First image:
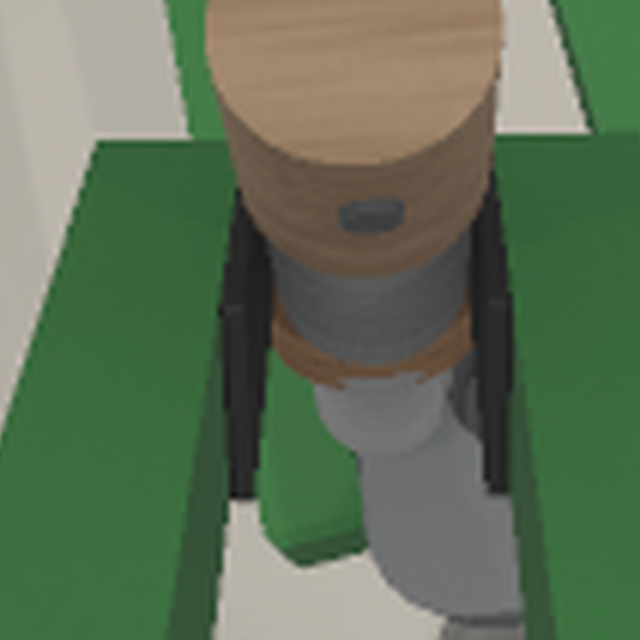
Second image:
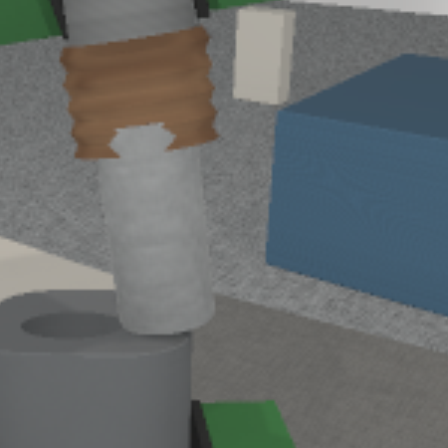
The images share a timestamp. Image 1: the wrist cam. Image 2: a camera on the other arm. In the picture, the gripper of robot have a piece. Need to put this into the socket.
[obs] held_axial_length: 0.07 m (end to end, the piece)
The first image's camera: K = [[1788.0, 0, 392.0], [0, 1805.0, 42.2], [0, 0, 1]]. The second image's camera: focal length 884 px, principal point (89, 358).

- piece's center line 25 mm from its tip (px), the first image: (374, 301)
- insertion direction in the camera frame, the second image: [0.02, 0.96, 0.29]
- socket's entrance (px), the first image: (515, 374)
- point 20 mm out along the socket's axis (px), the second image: (68, 156)
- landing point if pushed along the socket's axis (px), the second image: (167, 325)
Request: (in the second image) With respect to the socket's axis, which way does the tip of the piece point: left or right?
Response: right
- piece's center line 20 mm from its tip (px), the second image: (146, 150)
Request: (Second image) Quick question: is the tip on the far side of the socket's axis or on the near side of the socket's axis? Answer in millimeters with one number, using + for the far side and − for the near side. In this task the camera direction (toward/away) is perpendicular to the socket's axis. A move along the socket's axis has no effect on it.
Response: -1
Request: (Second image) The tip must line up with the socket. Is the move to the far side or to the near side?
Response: far side
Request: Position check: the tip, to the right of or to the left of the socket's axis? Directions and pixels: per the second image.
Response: right
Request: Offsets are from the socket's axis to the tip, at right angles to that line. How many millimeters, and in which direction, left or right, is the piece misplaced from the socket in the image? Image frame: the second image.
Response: 12 mm, right
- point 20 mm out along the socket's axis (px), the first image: (498, 330)
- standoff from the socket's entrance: 1 mm
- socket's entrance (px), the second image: (72, 324)
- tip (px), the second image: (167, 318)
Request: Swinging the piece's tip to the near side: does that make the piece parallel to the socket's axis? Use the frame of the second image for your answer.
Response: yes
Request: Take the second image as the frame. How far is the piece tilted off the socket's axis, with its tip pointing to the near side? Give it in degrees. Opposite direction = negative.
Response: -4.6
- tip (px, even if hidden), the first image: (381, 390)
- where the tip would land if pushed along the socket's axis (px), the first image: (383, 392)
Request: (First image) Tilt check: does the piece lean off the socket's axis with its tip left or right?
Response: left
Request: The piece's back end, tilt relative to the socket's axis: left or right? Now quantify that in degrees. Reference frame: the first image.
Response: 6.4° right
